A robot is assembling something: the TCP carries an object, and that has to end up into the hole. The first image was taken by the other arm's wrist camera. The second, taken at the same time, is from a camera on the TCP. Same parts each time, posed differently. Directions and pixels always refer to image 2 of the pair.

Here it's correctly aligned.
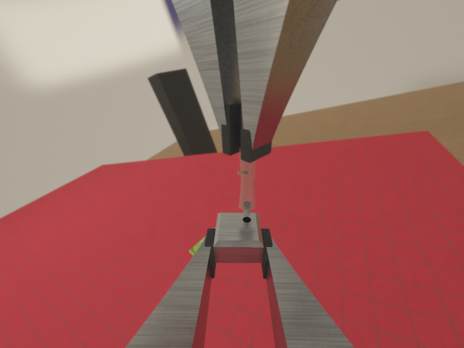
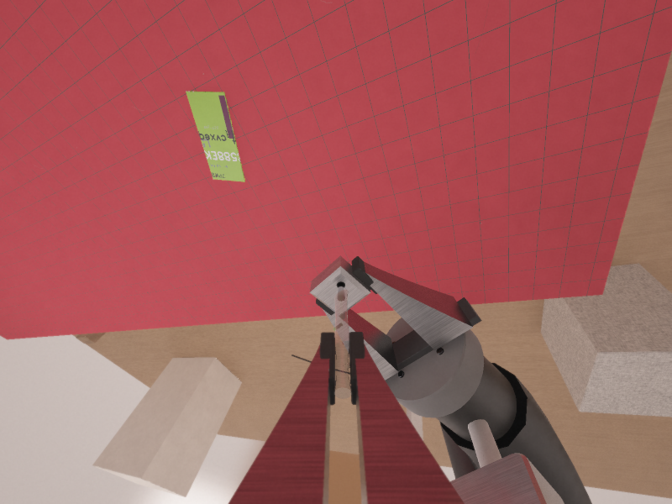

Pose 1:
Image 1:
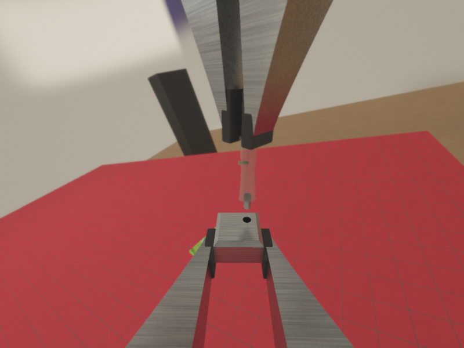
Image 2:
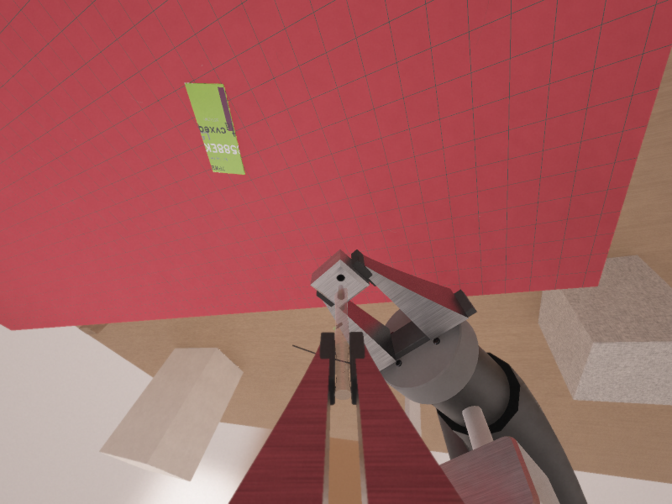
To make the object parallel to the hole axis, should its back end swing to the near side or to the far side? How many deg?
0°

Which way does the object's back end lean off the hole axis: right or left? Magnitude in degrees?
0°

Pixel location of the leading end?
(341, 287)

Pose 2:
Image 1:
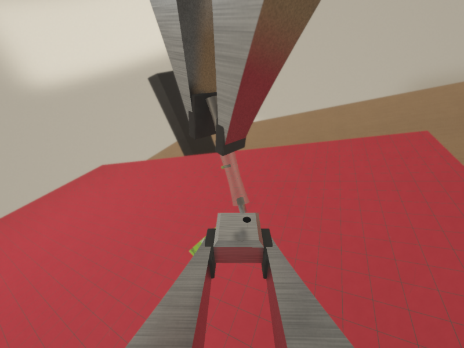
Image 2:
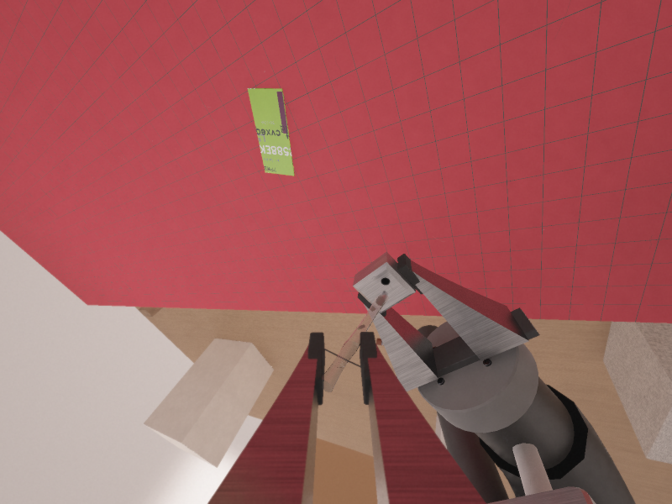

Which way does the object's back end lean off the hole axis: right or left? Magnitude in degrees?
left, 20°

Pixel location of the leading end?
(384, 294)

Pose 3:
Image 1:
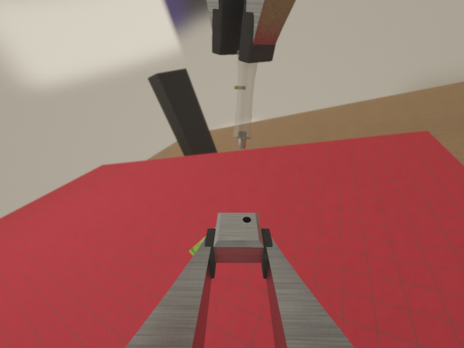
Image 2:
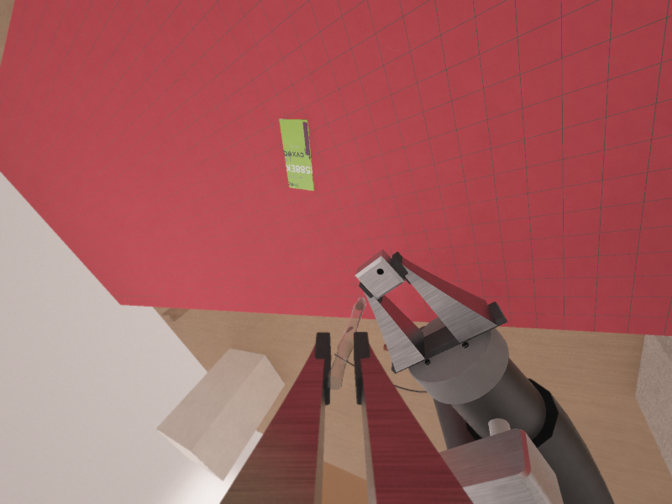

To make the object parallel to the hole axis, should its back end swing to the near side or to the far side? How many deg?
far side, 6°

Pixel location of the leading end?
(361, 300)

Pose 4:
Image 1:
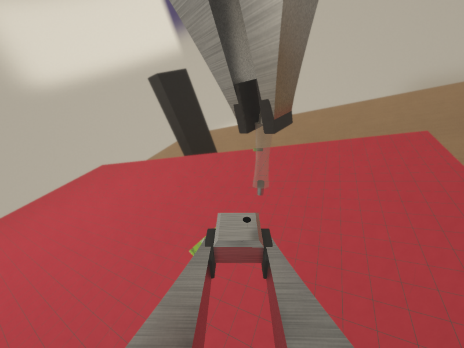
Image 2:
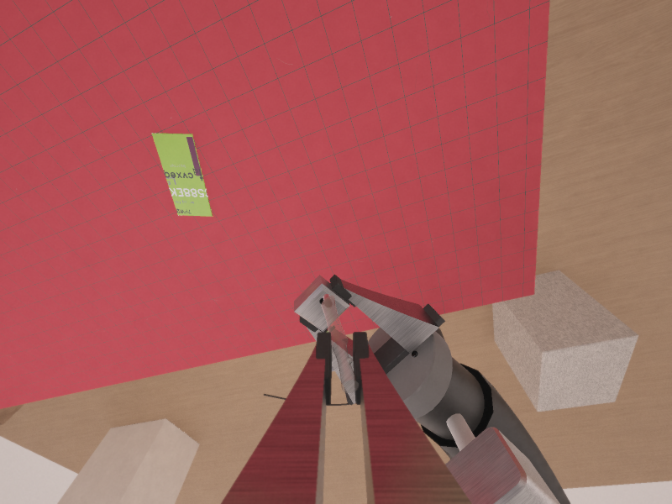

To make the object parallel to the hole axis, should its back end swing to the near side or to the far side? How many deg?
0°

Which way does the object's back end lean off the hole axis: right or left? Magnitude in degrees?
0°

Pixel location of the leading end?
(326, 296)
